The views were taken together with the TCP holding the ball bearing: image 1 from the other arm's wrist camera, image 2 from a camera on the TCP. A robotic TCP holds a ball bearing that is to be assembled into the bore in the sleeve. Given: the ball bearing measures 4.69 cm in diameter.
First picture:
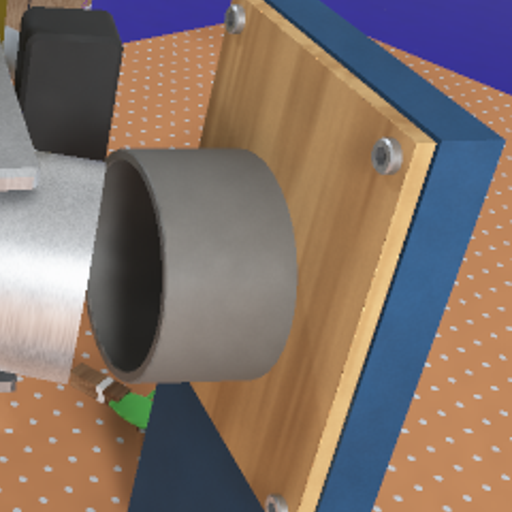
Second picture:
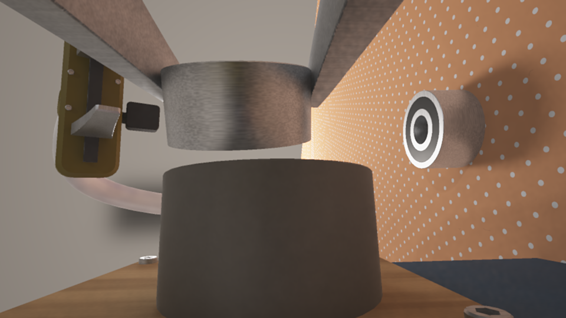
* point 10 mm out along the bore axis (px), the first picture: (77, 265)
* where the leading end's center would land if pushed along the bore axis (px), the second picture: (241, 183)
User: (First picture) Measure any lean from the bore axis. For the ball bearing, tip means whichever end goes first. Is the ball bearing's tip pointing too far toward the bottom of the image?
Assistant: Yes
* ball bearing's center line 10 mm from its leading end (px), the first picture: (38, 263)
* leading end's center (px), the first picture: (86, 272)
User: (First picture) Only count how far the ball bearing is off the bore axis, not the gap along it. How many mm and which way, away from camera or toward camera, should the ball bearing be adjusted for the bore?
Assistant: 20 mm away from the camera.
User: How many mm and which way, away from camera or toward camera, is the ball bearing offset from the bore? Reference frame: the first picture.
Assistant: 20 mm toward the camera.
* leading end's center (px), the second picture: (242, 140)
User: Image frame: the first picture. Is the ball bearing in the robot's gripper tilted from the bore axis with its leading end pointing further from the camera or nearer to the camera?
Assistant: nearer
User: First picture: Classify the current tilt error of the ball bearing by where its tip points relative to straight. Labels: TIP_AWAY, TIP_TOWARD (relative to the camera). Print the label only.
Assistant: TIP_TOWARD
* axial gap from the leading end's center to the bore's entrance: 15 mm
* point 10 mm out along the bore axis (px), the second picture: (268, 140)
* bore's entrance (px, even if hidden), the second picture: (269, 176)
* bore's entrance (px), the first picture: (120, 265)
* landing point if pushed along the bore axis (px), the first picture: (153, 271)
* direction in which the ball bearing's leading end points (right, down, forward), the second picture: [0.02, 0.98, 0.18]
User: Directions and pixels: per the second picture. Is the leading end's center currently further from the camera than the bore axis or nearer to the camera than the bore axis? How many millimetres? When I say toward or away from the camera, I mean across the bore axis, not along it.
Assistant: 18 mm further
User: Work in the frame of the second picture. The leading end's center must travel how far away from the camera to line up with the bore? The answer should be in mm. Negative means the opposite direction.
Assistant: -18
